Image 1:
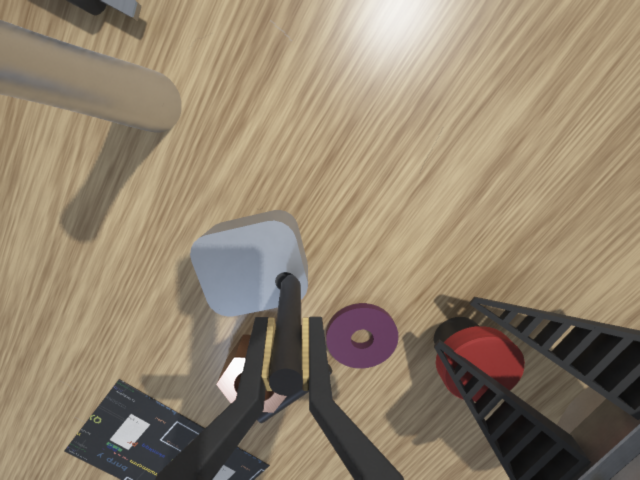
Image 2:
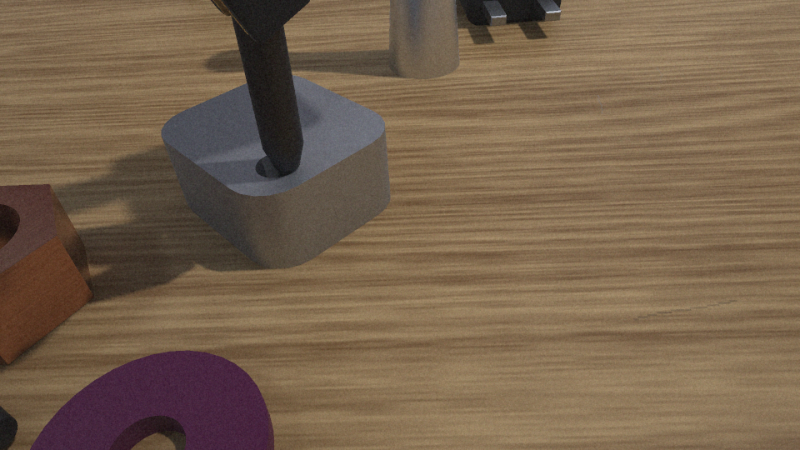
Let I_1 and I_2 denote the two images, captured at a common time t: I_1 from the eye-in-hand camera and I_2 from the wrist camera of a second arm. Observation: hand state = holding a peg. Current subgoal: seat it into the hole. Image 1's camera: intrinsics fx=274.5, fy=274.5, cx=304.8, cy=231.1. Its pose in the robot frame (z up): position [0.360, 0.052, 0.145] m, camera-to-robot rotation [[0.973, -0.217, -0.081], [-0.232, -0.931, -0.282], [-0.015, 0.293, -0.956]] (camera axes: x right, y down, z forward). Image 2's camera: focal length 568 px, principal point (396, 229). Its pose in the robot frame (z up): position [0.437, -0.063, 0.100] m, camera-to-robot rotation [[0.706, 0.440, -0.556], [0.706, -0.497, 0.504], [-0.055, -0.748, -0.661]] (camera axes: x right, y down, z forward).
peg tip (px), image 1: (291, 280)
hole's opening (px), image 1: (285, 281)
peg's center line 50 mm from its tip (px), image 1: (287, 353)
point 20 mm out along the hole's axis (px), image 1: (281, 303)
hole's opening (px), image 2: (277, 164)
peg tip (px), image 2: (287, 163)
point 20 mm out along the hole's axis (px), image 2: (259, 88)
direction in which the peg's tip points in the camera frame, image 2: [0.03, 0.73, 0.69]
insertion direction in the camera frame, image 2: [0.05, 0.75, 0.66]
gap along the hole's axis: 1.2 mm
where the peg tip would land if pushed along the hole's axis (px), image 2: (287, 167)
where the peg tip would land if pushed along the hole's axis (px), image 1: (291, 279)
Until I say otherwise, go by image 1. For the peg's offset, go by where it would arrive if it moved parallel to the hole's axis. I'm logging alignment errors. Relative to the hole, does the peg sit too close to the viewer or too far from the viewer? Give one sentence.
It sits too close to the viewer.
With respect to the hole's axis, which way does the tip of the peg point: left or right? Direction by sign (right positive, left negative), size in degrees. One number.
-2
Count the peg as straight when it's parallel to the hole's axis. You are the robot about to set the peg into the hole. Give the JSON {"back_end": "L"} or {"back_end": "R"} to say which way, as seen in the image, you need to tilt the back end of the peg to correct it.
{"back_end": "L"}
